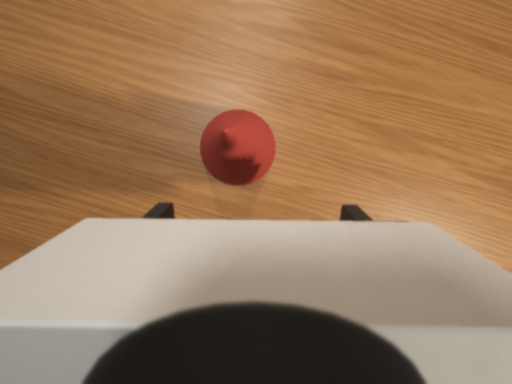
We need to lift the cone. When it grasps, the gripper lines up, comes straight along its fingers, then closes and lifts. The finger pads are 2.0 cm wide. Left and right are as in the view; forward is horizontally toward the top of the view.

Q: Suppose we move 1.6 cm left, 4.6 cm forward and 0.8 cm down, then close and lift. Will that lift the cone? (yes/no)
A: yes

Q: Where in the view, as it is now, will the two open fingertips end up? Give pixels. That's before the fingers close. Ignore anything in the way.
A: (152, 138) and (309, 139)
